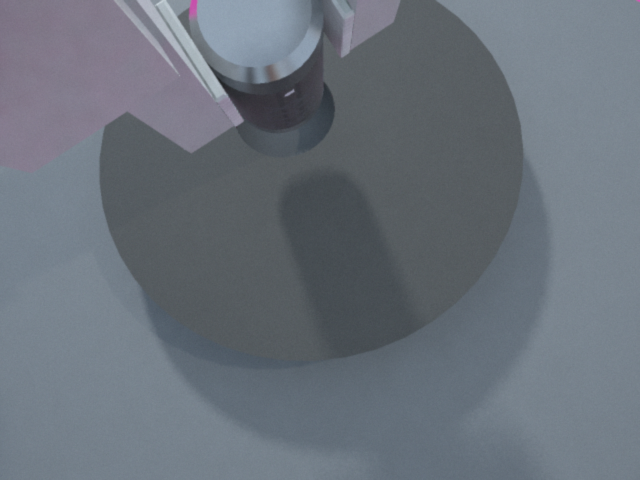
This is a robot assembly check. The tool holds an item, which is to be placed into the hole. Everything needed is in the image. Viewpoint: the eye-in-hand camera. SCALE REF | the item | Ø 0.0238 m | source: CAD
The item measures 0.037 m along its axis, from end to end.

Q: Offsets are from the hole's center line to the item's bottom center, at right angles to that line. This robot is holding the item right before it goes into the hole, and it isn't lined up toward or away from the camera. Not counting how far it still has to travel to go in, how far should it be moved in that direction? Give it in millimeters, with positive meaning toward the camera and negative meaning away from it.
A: -1.7 mm
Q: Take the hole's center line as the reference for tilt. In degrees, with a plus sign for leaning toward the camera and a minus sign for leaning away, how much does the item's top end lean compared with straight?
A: +13°
